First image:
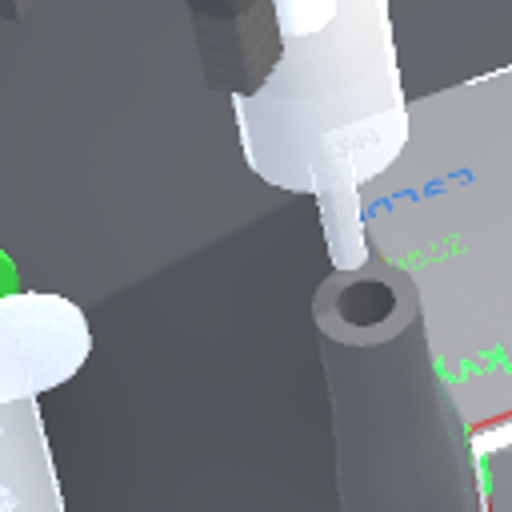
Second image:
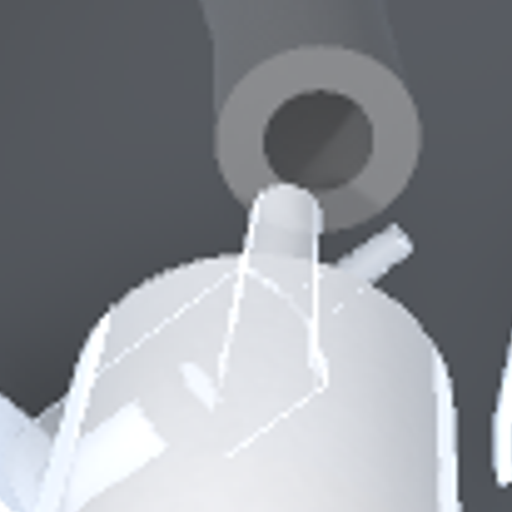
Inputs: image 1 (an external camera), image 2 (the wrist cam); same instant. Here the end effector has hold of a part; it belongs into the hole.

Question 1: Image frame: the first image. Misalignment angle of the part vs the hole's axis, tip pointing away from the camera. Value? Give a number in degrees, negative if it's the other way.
-8
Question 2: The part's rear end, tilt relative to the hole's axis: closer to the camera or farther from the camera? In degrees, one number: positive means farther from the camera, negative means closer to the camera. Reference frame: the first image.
8
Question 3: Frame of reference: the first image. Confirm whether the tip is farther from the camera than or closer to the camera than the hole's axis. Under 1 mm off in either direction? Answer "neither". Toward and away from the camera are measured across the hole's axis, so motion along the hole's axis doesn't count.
farther
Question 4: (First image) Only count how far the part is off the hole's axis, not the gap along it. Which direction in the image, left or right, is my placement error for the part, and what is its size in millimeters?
Left, 1.1 mm
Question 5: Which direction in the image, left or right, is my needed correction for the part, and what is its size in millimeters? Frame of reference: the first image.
Right, 1.1 mm
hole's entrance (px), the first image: [366, 302]
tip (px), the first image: [349, 259]
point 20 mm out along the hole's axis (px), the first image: [348, 208]
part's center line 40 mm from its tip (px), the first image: [306, 35]
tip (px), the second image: [286, 213]
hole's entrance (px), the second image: [318, 141]
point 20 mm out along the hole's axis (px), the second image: [341, 277]
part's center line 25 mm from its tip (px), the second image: [259, 444]
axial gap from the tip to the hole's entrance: 5.1 mm
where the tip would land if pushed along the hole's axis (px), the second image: [282, 181]
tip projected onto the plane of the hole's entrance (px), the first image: [353, 282]
